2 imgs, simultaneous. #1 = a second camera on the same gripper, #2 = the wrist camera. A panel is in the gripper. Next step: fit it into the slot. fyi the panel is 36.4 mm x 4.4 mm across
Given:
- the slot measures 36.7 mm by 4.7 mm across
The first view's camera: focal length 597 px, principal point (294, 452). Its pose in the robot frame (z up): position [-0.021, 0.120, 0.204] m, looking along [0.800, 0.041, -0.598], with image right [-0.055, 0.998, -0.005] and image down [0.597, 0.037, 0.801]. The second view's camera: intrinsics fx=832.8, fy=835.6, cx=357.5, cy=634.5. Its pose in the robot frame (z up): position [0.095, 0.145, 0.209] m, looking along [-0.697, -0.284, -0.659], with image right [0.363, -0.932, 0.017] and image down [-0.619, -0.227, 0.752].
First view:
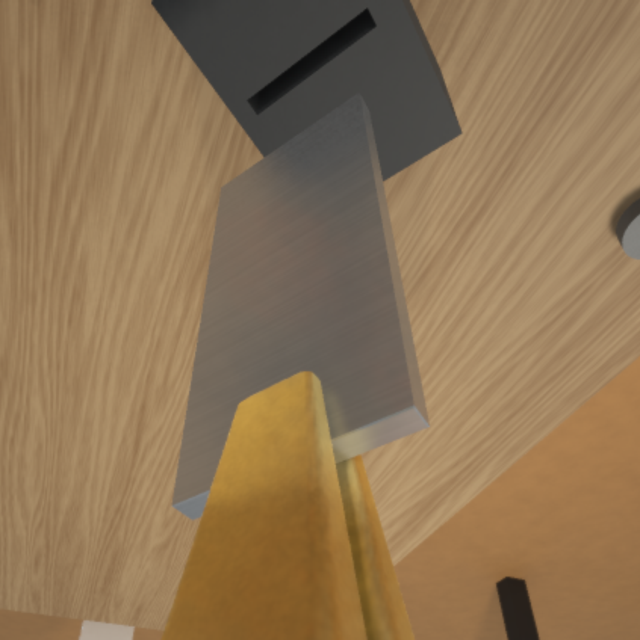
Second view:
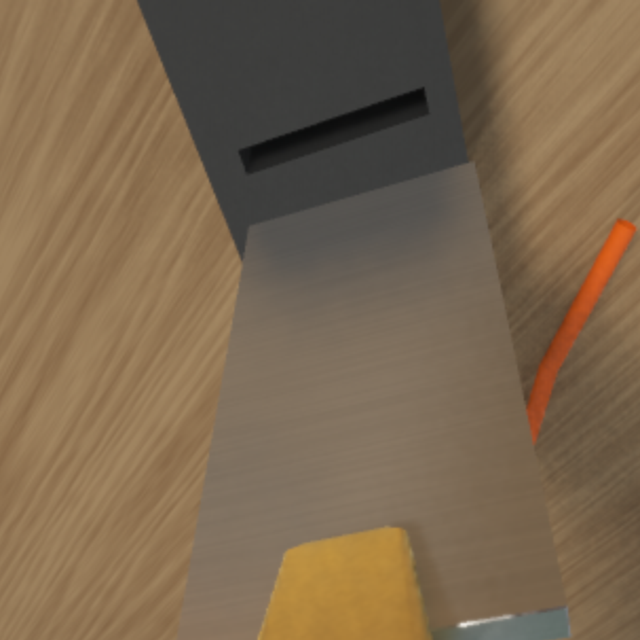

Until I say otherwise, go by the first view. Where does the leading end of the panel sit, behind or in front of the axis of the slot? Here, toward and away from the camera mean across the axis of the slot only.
behind
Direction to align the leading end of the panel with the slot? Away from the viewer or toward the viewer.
toward
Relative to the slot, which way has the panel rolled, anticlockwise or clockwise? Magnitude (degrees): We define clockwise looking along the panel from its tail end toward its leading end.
clockwise, 1.0°
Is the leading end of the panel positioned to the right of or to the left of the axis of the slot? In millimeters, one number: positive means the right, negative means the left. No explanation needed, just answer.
-4.2
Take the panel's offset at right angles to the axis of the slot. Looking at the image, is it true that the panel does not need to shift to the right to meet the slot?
No
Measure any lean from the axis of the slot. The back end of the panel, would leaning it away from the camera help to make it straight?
Yes
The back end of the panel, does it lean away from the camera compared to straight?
No
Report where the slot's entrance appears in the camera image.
(308, 65)
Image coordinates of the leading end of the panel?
(291, 150)
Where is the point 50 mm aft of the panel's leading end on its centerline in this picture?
(290, 285)
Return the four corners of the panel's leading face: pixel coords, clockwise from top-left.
(221, 186), (359, 91), (369, 110), (232, 201)
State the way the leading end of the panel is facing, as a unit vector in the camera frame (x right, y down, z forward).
[0.00, -0.78, 0.63]
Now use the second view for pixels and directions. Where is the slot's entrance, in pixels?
(332, 132)
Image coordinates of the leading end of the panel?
(362, 207)
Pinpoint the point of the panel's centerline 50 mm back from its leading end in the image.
(363, 397)
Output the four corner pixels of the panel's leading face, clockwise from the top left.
(249, 225), (474, 160), (478, 189), (258, 251)
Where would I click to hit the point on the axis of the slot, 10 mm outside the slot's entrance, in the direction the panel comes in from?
(332, 152)
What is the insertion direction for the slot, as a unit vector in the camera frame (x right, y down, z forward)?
[-0.02, -0.75, 0.66]
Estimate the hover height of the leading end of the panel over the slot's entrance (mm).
38.2 mm
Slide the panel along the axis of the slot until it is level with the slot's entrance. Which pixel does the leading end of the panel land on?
(357, 123)
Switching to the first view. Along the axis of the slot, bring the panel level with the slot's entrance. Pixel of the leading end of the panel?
(292, 77)
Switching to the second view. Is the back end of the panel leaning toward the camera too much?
No
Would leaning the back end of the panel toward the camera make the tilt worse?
No
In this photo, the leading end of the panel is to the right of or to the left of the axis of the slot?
right
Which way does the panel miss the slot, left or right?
right
